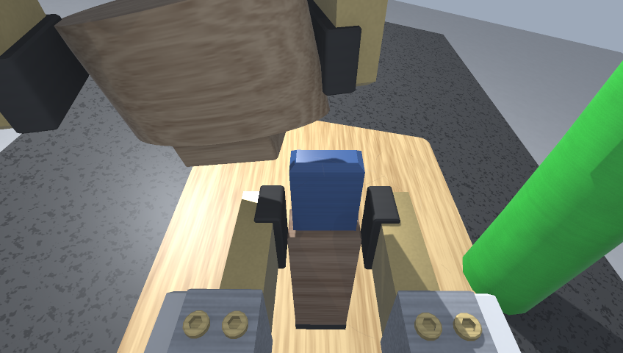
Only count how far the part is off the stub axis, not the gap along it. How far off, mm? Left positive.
25.8 mm
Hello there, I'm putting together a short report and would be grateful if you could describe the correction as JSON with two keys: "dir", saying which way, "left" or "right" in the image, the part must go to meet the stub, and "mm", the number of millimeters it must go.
{"dir": "right", "mm": 25.8}
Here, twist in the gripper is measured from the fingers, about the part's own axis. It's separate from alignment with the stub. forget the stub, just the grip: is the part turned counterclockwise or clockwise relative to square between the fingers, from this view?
clockwise
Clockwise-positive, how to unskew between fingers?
-21.3°
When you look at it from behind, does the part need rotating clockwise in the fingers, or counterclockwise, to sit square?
counterclockwise
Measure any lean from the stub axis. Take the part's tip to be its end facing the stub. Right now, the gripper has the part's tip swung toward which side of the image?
Right
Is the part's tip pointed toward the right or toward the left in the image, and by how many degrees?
Toward the right, 12.2°
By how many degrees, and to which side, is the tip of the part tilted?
12.2° to the right
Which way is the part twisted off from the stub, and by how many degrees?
Clockwise, 7.1°
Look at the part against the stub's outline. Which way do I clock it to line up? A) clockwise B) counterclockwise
B
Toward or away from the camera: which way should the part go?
Toward the camera
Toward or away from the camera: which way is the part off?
Away from the camera
